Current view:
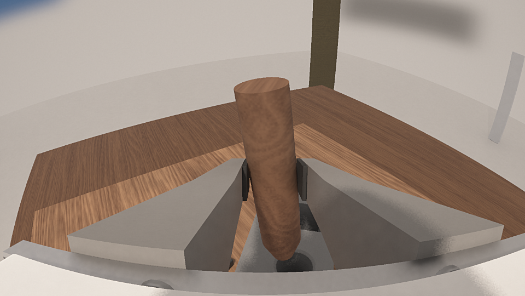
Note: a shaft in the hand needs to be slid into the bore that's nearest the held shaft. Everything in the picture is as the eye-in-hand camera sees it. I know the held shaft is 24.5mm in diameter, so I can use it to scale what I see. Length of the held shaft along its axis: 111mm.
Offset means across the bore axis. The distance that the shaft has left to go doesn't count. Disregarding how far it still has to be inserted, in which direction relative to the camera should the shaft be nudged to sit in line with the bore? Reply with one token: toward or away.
away

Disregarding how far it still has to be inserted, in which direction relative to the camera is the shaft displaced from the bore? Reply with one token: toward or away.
toward

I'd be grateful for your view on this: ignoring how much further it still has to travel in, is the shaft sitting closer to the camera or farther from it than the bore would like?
closer

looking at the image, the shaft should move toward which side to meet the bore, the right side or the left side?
the right side

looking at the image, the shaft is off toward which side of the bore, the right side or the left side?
the left side

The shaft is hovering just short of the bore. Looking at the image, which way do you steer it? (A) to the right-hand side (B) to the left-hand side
A

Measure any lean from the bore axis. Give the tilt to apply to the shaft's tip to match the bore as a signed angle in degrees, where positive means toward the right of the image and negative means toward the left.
-8°
